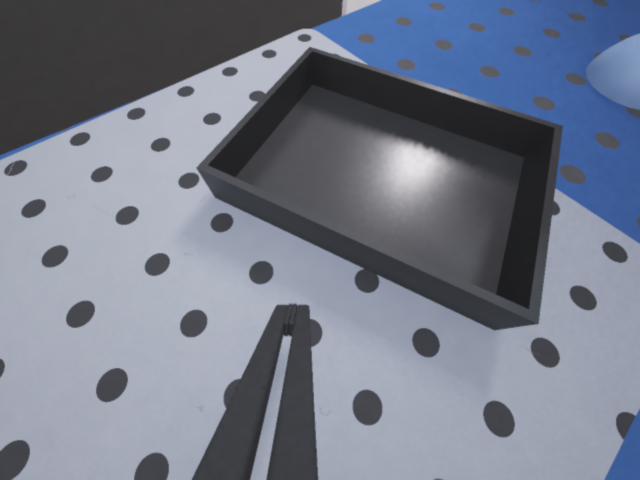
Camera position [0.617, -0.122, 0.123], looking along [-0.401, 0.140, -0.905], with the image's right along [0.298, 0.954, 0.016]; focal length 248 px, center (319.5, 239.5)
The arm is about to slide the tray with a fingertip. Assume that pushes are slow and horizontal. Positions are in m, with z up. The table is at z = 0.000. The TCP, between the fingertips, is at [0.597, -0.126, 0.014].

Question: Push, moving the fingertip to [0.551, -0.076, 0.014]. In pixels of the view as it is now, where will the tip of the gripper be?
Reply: [360, 196]

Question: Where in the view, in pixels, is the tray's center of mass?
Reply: [382, 169]

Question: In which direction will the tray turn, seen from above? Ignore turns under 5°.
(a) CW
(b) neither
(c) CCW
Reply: b
